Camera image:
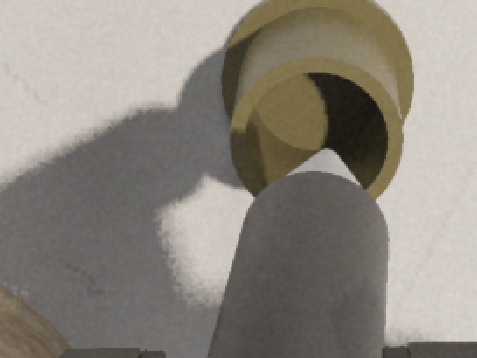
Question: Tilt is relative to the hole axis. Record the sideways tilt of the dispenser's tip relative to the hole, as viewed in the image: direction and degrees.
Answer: Right, 3.3°
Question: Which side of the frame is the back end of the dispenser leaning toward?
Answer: Left
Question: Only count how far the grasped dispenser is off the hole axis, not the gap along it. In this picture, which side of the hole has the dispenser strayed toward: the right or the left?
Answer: It has strayed toward the right.
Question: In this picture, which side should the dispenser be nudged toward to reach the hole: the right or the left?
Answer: It should be nudged toward the left.
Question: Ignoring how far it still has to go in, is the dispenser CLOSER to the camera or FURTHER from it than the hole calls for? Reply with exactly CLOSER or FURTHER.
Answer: CLOSER
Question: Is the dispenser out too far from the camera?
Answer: No
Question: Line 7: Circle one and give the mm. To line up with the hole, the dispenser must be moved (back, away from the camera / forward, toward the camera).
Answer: Back, away from the camera, 2.2 mm
